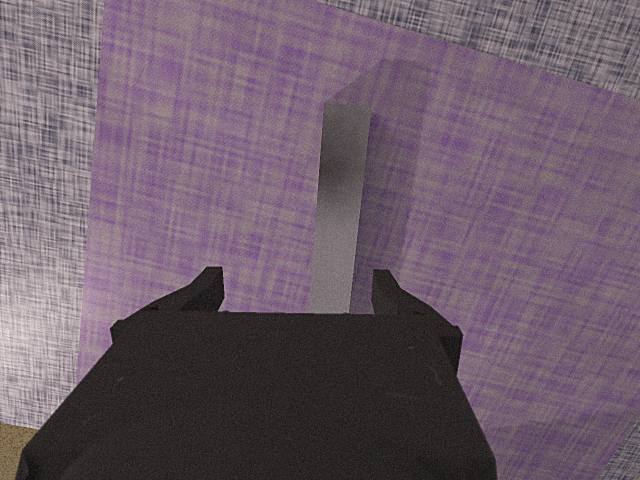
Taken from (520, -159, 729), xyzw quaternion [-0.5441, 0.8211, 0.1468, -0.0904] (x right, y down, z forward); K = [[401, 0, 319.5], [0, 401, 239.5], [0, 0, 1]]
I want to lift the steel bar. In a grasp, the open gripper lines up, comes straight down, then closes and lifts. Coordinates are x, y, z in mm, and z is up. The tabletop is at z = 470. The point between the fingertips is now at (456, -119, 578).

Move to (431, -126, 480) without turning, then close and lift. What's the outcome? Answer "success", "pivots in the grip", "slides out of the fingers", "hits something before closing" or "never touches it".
success

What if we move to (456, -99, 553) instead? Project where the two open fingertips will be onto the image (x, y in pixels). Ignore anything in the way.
(198, 274) and (327, 277)

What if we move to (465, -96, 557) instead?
(180, 264) and (313, 266)
